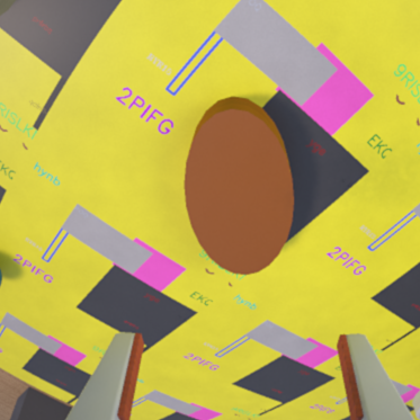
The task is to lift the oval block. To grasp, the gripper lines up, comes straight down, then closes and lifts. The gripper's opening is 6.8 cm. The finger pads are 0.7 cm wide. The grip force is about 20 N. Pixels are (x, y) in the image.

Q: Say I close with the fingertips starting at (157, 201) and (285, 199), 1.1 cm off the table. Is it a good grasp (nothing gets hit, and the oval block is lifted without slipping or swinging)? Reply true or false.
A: false
